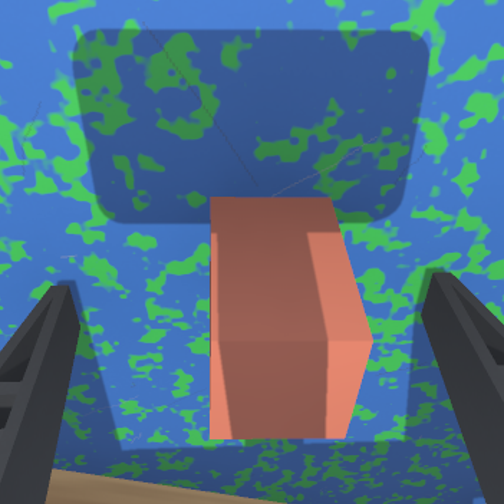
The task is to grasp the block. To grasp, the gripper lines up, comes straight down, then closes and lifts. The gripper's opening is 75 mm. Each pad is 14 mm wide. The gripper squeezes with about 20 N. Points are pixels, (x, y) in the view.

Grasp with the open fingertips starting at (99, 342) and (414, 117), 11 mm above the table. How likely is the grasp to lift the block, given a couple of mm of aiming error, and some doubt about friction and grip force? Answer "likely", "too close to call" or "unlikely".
unlikely
